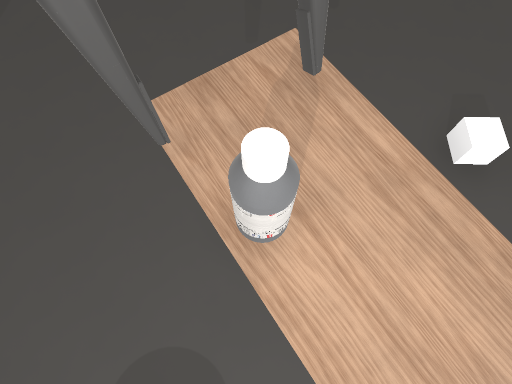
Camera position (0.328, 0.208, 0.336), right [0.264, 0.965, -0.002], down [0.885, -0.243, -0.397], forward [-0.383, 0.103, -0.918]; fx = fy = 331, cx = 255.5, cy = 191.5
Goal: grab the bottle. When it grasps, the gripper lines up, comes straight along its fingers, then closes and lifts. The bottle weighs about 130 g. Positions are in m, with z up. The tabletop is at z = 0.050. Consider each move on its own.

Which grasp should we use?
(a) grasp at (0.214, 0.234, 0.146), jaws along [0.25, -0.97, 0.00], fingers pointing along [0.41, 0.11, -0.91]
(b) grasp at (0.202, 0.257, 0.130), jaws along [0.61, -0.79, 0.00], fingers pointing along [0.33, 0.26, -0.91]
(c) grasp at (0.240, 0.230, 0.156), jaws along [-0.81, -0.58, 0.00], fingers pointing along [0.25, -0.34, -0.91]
(c)

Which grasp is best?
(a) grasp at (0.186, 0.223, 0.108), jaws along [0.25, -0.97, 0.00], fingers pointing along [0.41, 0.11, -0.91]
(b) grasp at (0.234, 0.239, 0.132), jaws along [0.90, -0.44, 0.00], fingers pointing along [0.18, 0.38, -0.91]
(b)

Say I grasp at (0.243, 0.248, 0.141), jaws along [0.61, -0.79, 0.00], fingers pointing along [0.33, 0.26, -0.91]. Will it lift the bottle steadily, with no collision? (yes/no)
yes

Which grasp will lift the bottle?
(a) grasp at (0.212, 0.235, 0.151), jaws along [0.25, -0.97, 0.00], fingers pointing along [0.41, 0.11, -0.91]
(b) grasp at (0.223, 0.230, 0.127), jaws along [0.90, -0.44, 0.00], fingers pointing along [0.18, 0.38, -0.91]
(b)
